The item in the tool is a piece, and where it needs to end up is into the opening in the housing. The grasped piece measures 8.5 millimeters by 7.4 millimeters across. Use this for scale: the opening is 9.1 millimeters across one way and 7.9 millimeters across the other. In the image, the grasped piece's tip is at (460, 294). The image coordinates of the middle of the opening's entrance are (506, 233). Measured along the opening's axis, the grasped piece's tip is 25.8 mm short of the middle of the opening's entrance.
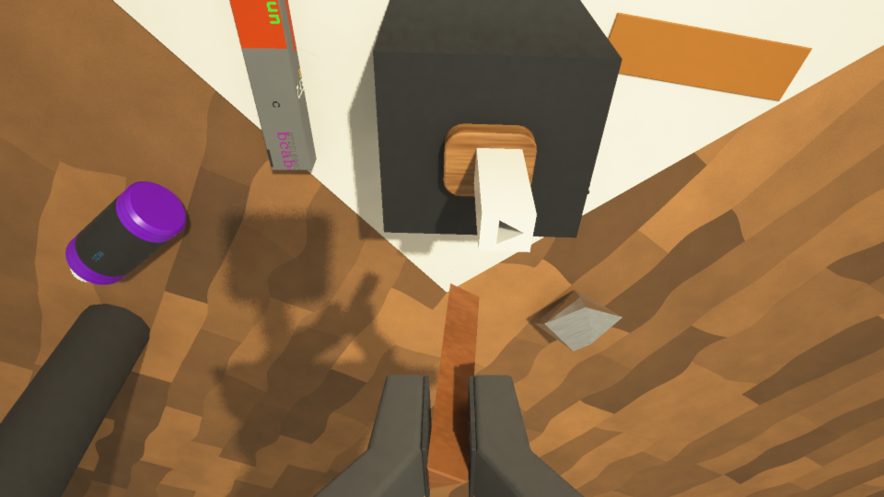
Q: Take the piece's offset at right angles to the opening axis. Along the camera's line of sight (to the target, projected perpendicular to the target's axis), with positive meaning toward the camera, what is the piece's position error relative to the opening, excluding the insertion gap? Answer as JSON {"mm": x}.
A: {"mm": 2.0}
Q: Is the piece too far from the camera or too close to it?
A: Too close to the camera, by 2.0 mm.
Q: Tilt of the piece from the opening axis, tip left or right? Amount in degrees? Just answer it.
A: 5 degrees right
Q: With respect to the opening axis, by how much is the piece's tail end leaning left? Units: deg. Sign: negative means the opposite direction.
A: 5
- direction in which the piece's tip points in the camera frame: [0.10, -0.65, 0.76]
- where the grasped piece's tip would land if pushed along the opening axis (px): (458, 231)
